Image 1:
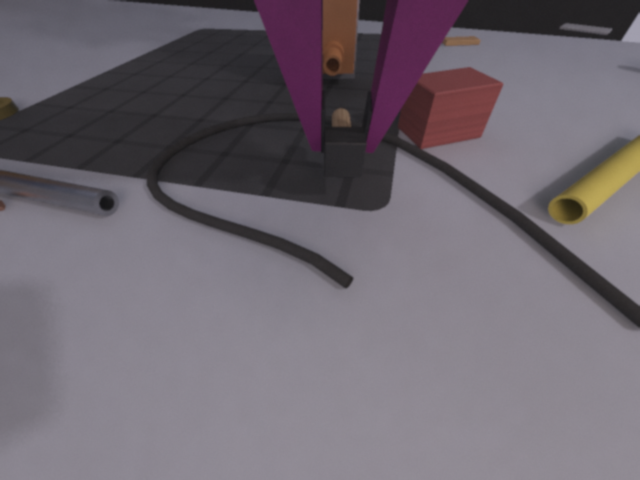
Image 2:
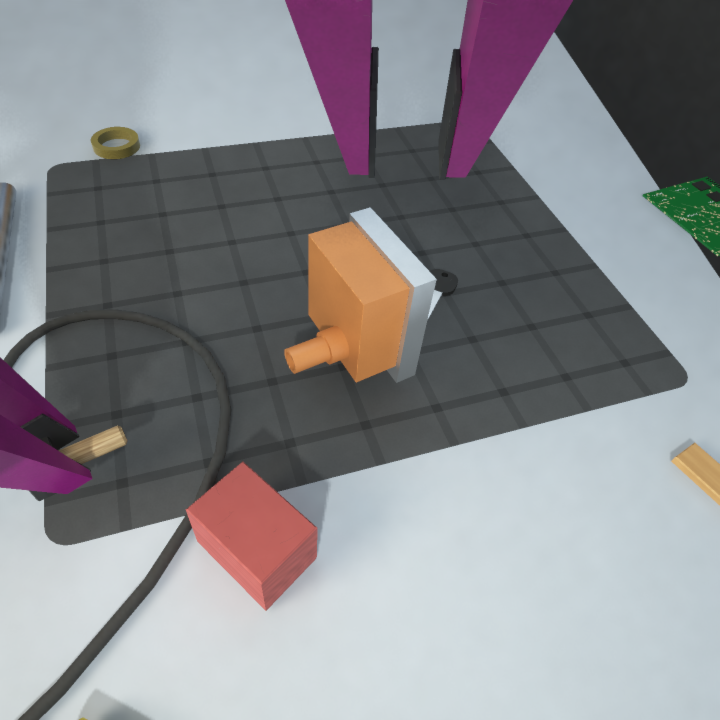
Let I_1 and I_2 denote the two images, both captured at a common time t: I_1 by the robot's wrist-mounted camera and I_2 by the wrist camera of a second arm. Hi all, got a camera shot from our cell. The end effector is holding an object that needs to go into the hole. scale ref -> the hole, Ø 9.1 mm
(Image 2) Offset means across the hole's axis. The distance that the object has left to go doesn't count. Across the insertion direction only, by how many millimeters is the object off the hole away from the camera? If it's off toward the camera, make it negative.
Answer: -2.6 mm
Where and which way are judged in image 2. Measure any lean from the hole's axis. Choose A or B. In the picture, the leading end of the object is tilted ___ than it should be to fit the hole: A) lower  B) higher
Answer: B
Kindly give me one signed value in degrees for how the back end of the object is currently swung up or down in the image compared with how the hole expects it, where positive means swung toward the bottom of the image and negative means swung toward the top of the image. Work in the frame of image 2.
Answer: +2°
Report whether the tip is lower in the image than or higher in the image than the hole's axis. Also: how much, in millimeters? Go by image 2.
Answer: Lower, 3.4 mm
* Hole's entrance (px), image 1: (332, 65)
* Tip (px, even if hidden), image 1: (340, 116)
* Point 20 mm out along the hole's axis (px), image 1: (332, 76)
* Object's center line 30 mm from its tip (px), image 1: (343, 150)
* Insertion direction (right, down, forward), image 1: [0.04, -0.74, 0.67]
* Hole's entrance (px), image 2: (290, 361)
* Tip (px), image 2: (124, 434)
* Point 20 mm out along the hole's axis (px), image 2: (249, 377)
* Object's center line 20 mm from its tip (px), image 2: (73, 455)
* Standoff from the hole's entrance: 76.2 mm
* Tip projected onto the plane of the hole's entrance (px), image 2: (294, 367)
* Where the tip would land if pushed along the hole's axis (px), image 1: (339, 65)
